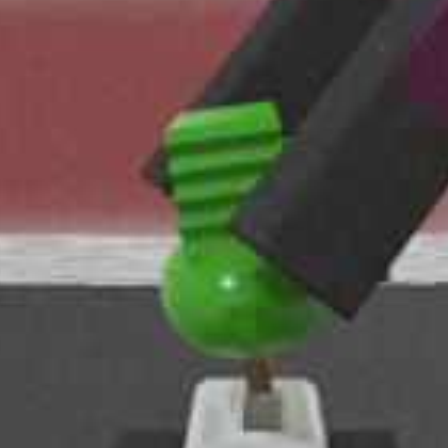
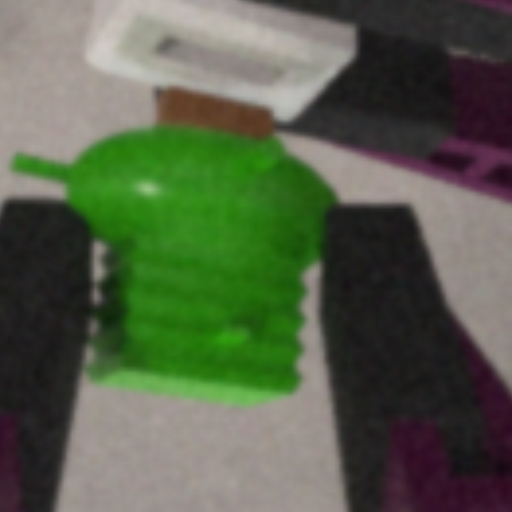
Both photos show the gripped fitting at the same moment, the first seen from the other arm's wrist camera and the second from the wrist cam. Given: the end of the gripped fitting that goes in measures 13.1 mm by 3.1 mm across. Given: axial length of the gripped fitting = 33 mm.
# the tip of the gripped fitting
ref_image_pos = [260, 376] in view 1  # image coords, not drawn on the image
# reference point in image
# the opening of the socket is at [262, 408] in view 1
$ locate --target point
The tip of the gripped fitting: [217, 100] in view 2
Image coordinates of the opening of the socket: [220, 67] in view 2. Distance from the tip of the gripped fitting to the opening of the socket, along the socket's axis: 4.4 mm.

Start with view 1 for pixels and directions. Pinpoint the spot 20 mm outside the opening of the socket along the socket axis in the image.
[262, 254]
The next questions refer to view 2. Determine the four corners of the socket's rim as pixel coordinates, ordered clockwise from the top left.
[168, 39], [288, 74], [270, 93], [153, 60]
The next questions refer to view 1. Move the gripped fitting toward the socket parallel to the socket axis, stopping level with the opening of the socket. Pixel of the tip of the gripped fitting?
[260, 408]
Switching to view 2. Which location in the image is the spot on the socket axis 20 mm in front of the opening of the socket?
[206, 223]
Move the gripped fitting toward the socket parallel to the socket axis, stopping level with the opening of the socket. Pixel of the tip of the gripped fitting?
[219, 68]
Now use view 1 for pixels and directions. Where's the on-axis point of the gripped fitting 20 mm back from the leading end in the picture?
[238, 222]
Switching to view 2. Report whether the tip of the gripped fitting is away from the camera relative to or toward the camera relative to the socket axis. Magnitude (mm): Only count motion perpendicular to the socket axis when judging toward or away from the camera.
0 mm
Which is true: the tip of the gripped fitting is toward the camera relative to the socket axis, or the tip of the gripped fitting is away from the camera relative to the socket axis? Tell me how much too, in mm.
0 mm
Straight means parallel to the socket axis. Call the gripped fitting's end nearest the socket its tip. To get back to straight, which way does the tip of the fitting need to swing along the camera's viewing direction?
Away from the camera
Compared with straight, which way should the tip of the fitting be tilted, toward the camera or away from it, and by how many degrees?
Away from the camera, 8°
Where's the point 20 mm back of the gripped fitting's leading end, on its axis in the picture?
[201, 270]
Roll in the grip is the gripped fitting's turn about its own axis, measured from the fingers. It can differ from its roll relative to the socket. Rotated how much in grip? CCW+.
-21°
